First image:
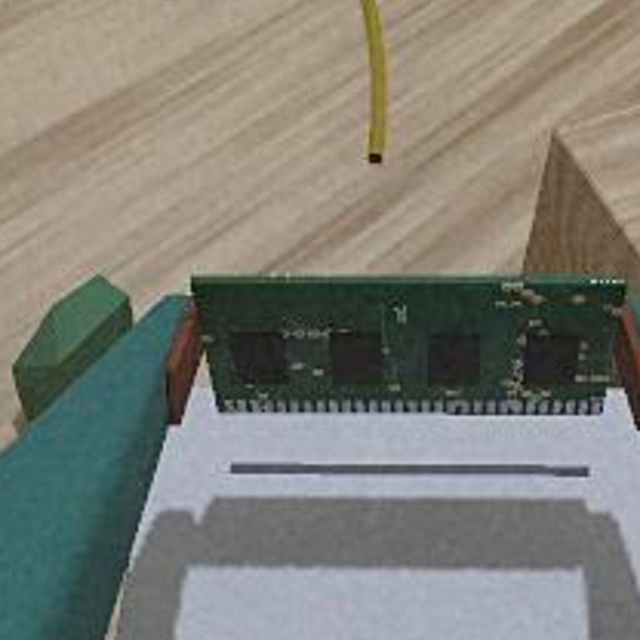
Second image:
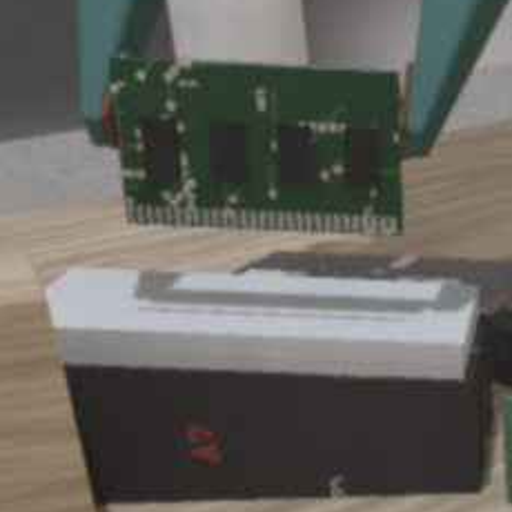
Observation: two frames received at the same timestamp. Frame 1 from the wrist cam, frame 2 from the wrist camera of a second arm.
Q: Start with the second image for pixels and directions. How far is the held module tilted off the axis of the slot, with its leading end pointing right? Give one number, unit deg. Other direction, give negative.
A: 0

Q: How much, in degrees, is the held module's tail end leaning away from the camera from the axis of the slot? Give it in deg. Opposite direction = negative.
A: 0

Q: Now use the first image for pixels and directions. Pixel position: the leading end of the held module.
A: (409, 410)

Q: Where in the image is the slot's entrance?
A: (409, 469)

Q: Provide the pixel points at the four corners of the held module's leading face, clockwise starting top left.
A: (225, 405), (594, 406), (595, 415), (224, 414)

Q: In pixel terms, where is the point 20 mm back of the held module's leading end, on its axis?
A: (408, 337)

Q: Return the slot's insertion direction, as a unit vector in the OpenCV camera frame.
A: [0.01, 0.71, 0.70]

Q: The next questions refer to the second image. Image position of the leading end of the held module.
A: (266, 229)

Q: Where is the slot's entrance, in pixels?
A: (272, 314)

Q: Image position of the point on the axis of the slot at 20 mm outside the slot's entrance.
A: (265, 223)

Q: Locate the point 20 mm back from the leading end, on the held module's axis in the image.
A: (259, 133)

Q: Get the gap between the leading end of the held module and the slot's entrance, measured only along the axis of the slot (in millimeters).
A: 19

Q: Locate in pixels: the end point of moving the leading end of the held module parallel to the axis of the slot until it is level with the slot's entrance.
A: (271, 314)

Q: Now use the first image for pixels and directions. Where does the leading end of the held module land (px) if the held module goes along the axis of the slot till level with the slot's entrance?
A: (409, 470)
